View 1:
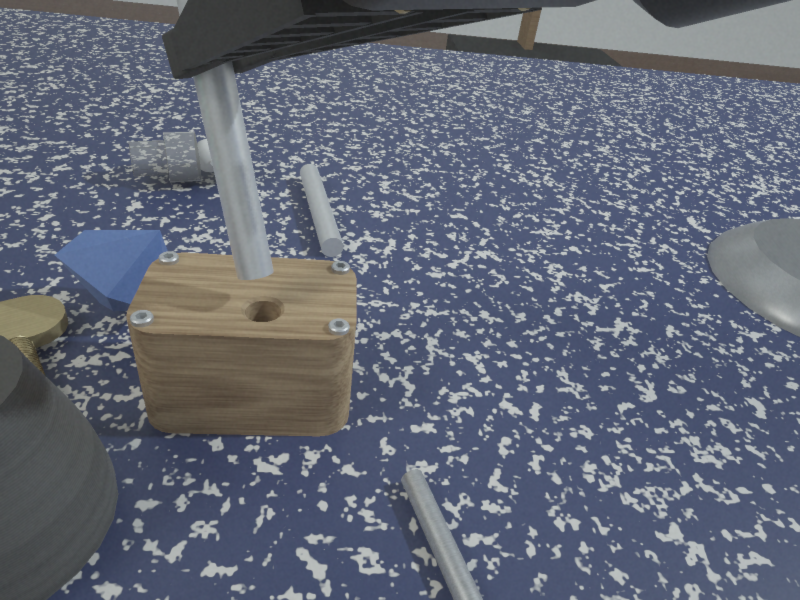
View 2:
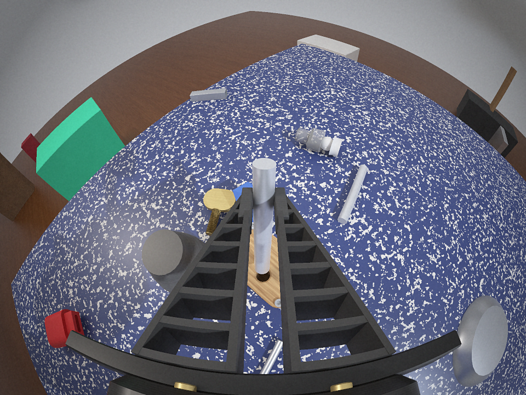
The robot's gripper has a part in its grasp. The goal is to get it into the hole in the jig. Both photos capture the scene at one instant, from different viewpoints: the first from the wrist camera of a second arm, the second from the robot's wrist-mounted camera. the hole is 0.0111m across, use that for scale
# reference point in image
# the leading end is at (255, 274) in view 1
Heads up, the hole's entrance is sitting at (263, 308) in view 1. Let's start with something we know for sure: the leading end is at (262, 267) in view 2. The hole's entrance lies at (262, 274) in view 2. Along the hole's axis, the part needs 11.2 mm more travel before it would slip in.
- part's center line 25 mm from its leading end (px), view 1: (238, 192)
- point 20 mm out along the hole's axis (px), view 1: (260, 254)
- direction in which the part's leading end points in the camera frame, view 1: [0.12, 0.94, 0.33]
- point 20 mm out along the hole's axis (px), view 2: (261, 269)
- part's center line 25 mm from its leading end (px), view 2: (262, 246)
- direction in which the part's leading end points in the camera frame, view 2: [-0.02, 0.78, 0.62]
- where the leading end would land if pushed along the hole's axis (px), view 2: (262, 270)
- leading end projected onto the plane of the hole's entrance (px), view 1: (256, 303)
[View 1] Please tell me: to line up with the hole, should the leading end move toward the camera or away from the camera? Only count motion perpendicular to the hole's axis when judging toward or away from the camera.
toward
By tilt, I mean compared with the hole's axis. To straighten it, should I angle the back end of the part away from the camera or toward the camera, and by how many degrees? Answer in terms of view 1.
Toward the camera, 20 degrees
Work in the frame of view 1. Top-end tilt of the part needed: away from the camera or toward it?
The top end needs tilting 20° toward the camera.
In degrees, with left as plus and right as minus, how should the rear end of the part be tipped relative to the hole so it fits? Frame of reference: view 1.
-9°
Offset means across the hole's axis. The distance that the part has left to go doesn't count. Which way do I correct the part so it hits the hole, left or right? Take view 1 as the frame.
right
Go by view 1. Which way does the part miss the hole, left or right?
left
